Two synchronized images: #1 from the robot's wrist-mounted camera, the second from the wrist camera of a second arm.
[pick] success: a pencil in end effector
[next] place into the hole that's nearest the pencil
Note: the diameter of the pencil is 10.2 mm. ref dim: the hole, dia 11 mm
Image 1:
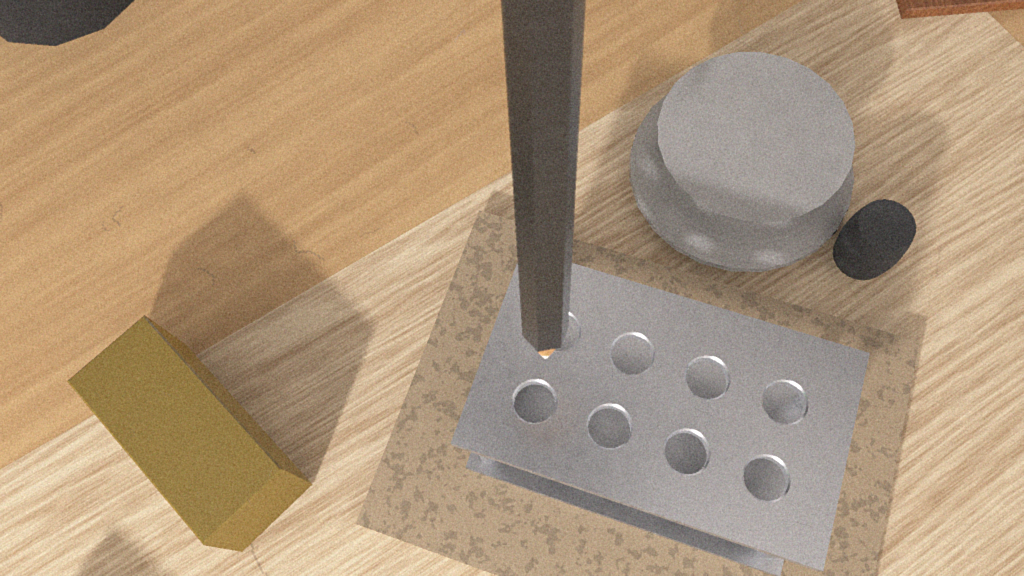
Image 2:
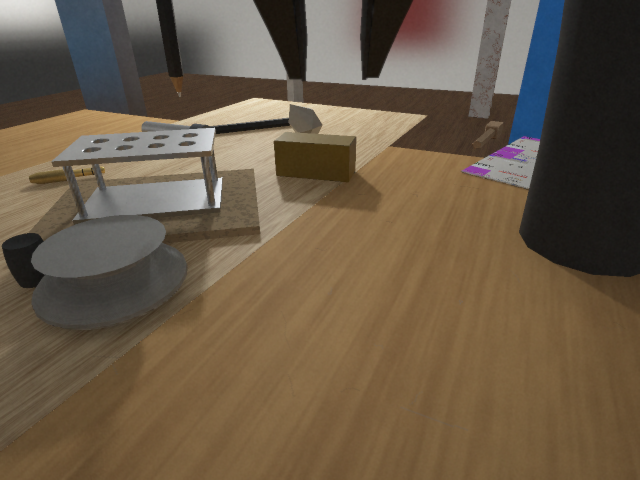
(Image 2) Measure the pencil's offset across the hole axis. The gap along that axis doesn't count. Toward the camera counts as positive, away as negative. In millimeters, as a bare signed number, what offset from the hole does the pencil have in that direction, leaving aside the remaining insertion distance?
5

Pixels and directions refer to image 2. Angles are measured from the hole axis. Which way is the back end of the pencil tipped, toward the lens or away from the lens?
Toward the lens

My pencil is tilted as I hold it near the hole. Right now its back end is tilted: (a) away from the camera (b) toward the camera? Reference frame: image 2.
b

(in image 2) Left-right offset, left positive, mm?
2 mm
